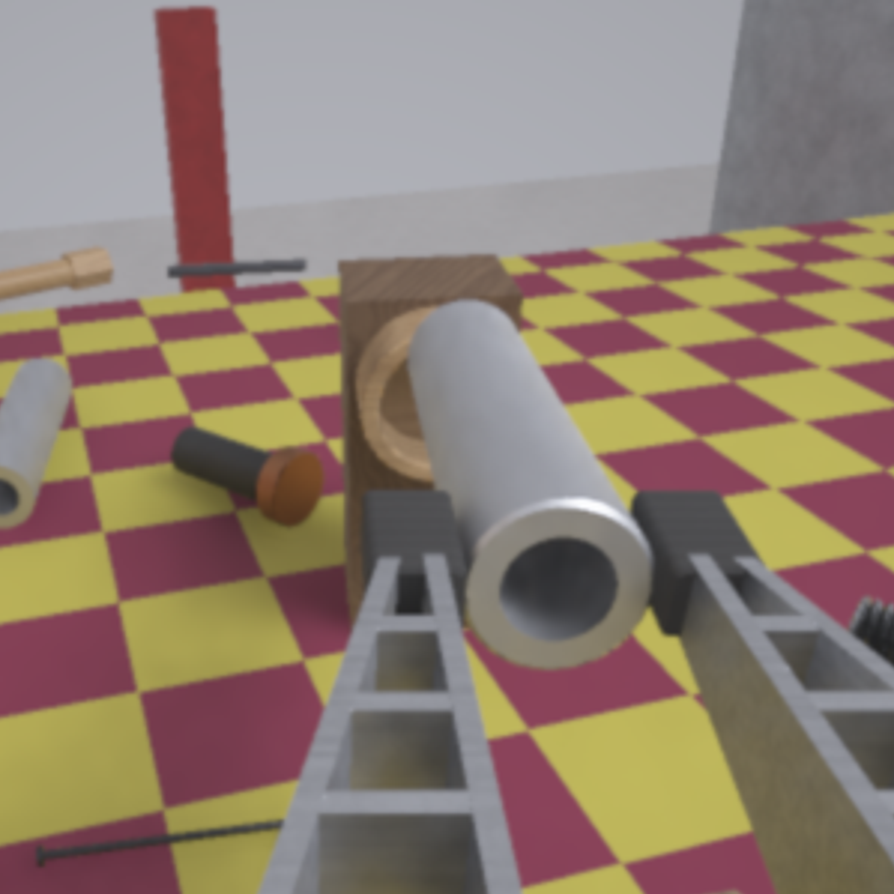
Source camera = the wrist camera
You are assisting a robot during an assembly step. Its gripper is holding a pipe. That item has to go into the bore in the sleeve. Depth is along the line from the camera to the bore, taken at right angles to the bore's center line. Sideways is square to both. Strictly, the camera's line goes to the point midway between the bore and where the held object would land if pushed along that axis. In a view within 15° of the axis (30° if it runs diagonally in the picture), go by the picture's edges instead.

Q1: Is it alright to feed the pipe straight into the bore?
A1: Not yet. Swing the pipe's rear end 4.9° farther from the camera, pivoting on its leading end. Move the pipe 8.1 mm left and 17.6 mm farther from the camera. Then guide it straight in.

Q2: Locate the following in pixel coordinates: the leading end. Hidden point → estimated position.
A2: [464, 357]

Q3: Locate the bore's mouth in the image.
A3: [442, 409]

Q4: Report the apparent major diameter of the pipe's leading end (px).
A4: 116 px

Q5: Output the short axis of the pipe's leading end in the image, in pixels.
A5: 108 px

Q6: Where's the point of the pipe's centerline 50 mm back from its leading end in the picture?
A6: [501, 447]

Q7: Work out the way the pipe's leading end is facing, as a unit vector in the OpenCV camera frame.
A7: [0.01, -0.43, 0.90]

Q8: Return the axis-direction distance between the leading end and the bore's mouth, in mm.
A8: 19.8 mm

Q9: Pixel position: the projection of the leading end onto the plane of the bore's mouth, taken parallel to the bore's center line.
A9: [450, 324]

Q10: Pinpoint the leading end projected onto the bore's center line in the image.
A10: [455, 447]
